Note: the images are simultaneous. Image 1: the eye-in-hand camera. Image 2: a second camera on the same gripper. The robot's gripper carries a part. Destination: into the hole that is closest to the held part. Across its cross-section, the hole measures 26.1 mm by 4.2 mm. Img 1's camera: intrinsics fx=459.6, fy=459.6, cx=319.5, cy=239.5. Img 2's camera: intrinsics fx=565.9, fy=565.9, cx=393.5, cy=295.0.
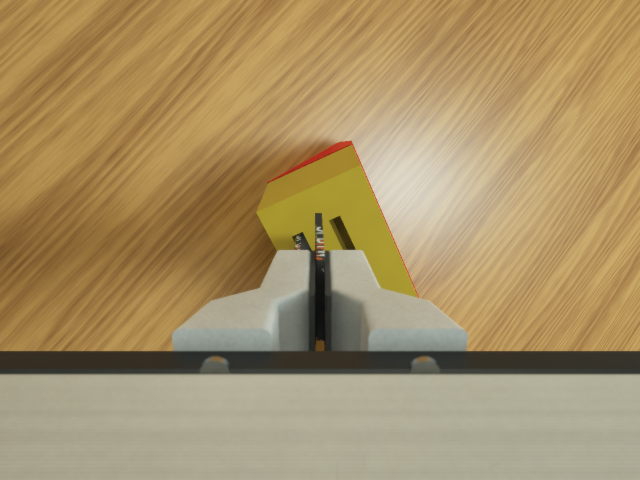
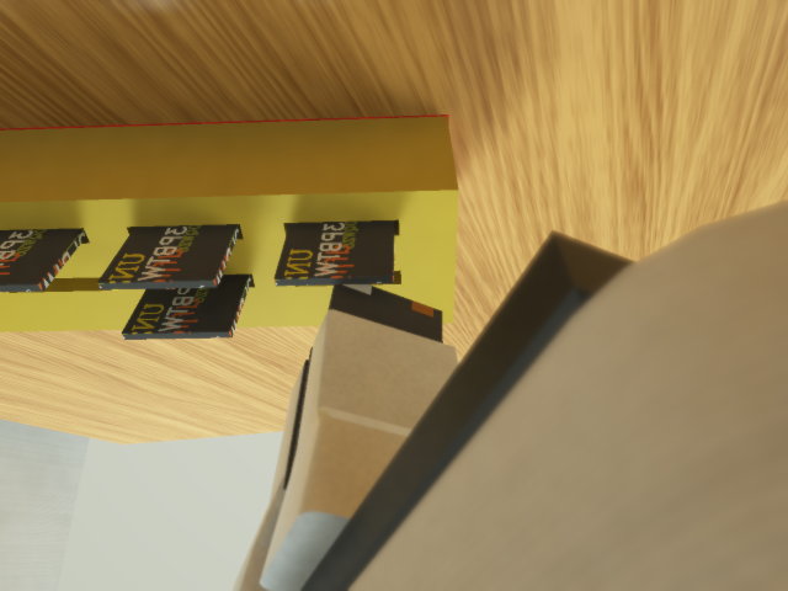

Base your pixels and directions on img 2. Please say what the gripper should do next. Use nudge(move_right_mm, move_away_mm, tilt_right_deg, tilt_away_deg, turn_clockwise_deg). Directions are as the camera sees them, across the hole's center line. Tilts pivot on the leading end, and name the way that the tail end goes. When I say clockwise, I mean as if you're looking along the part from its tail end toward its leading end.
nudge(-9.8, 8.4, 3, 0, -25)
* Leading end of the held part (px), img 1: (318, 248)
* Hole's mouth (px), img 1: (349, 250)
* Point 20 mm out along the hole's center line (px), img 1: (353, 274)
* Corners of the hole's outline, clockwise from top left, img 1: (328, 220), (339, 215), (369, 278), (358, 282)
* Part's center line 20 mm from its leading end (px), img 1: (319, 278)
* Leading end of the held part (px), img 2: (389, 295)
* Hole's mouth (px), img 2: (347, 278)
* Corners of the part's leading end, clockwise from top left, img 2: (338, 272), (442, 310), (438, 317), (334, 280)
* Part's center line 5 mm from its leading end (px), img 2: (387, 310)
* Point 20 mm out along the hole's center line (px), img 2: (340, 335)
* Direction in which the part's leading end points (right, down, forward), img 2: [0.06, -0.63, 0.78]
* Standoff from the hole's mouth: 0.015 m
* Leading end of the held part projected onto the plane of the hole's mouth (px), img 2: (390, 253)
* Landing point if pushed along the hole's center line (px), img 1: (318, 231)

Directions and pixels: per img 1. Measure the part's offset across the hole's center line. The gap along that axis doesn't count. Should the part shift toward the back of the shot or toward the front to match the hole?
Toward the back

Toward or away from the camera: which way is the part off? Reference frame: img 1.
Toward the camera

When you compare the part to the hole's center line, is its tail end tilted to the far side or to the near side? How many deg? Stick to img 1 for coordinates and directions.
3° to the far side

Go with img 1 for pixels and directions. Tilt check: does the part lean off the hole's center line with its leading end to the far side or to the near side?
Near side

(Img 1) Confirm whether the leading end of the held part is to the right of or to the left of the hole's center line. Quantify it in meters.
0.010 m left

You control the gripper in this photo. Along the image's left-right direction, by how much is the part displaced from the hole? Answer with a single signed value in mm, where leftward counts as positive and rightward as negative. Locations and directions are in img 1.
+10 mm
